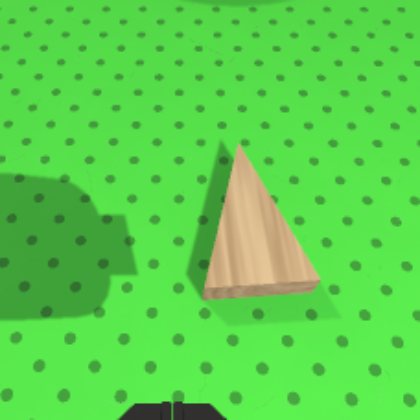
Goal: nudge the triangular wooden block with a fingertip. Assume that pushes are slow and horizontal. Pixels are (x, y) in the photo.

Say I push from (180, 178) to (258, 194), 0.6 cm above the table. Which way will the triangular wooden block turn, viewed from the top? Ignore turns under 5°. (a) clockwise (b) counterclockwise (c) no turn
a
